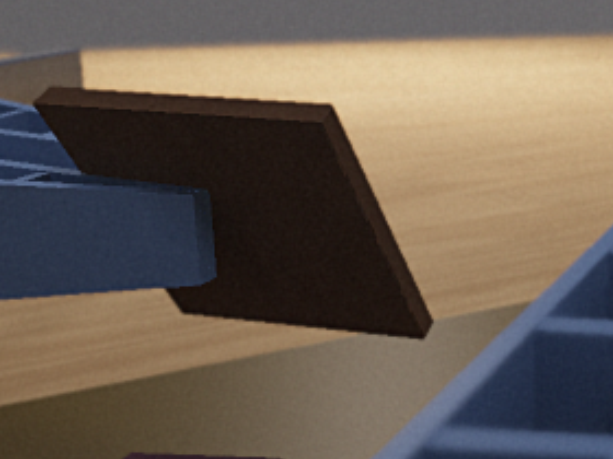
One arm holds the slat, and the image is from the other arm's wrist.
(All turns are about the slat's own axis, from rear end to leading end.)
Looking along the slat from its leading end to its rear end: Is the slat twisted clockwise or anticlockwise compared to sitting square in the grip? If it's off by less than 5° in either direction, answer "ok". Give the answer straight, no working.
Anticlockwise

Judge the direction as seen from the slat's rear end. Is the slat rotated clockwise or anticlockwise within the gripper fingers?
Clockwise

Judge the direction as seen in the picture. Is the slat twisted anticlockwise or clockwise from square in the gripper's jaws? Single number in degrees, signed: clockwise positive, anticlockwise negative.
-30
